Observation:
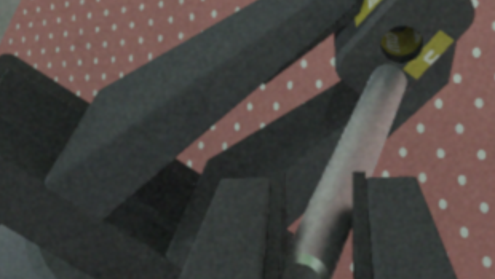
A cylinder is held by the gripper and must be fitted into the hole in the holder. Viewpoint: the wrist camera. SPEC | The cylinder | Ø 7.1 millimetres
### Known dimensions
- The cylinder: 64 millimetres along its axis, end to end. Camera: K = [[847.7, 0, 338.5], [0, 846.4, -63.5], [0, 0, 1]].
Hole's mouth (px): [402, 45]
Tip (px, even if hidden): [389, 79]
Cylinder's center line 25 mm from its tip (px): [363, 138]
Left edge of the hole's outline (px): [381, 48]
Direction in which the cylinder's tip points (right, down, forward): [0.23, -0.25, 0.94]
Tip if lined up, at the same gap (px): [405, 62]
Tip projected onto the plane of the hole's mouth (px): [387, 62]
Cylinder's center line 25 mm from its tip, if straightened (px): [400, 154]
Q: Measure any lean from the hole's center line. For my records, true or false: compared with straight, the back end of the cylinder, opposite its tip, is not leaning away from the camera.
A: True
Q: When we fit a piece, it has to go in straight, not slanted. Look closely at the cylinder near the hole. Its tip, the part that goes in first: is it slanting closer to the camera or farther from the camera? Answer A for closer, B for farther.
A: B
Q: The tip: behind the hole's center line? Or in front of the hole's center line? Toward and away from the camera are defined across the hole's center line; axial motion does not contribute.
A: Behind
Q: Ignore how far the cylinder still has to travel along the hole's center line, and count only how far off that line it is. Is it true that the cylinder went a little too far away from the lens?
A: Yes
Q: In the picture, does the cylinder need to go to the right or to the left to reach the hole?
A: It needs to go to the right.
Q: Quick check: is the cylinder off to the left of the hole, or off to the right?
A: It's off to the left.
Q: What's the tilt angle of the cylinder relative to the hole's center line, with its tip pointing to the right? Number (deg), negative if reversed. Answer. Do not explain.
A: 13
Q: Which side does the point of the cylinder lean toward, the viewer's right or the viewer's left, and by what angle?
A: The viewer's right, 13°
